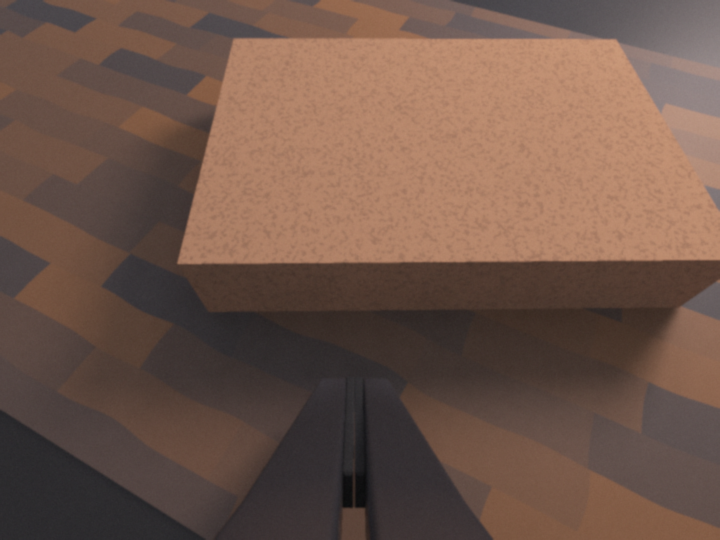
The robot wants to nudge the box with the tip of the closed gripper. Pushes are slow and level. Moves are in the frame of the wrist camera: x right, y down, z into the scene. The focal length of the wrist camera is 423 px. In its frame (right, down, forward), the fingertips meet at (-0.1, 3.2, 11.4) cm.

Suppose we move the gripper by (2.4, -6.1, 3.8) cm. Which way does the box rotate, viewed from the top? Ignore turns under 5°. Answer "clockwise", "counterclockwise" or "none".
none

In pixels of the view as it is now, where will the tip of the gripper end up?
(422, 190)

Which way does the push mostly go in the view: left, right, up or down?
up

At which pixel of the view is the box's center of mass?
(435, 160)
